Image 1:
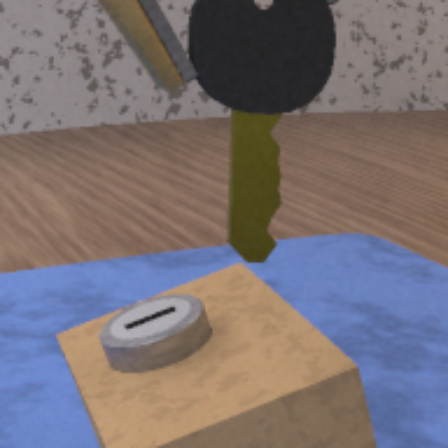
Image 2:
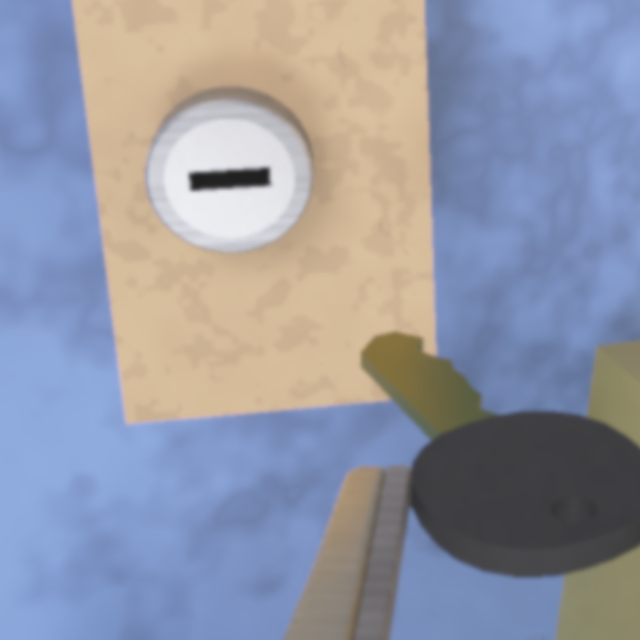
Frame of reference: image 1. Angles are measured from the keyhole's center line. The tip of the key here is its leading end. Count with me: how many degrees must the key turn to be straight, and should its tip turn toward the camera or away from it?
5 degrees, away from the camera.
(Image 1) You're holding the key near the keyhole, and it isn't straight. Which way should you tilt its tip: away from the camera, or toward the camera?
away
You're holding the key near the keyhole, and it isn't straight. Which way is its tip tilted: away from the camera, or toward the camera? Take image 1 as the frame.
toward
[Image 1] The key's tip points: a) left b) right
a
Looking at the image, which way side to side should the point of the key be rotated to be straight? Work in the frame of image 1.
Right
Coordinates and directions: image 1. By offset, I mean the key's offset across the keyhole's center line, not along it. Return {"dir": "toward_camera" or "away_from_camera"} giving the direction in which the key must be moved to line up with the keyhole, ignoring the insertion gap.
{"dir": "away_from_camera"}
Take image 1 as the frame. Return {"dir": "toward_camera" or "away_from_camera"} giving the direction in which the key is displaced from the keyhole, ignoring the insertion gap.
{"dir": "toward_camera"}
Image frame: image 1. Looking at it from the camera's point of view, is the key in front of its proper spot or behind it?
front
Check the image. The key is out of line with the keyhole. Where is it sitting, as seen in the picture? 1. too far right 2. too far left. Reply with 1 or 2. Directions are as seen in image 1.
1
